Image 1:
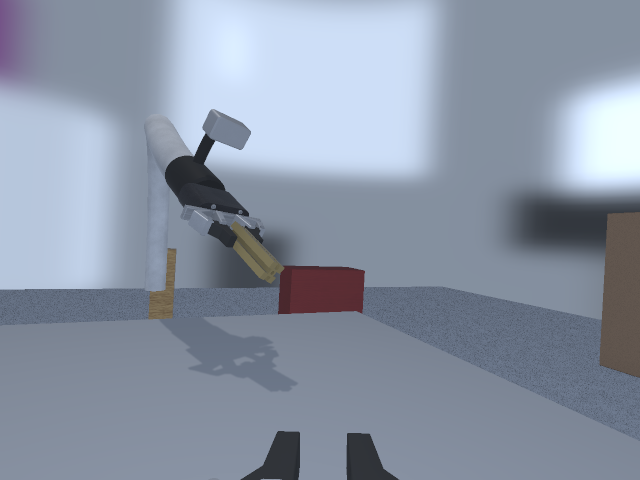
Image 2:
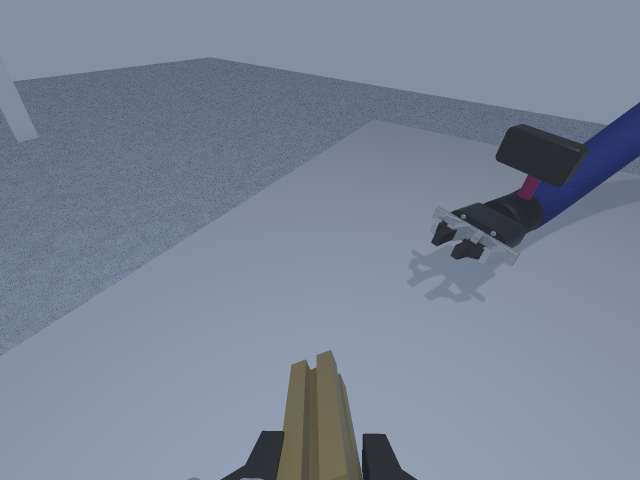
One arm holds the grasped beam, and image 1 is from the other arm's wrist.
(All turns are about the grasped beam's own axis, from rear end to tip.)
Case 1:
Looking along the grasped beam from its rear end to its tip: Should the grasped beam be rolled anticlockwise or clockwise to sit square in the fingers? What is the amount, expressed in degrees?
clockwise, 22°
